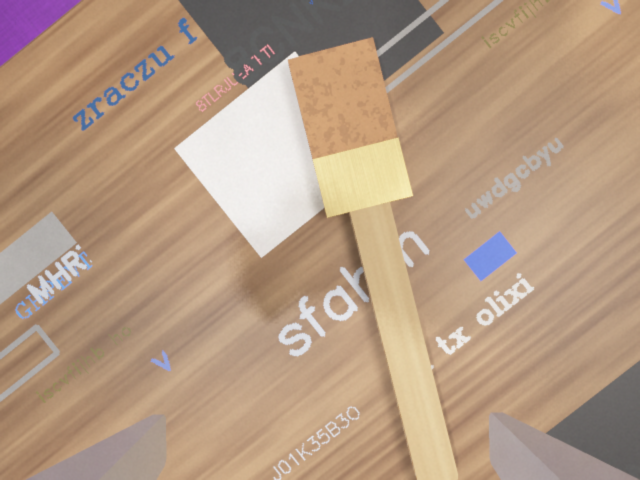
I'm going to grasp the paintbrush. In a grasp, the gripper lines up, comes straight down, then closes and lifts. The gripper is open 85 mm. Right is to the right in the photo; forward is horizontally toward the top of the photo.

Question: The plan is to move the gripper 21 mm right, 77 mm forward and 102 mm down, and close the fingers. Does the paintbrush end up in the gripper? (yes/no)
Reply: yes
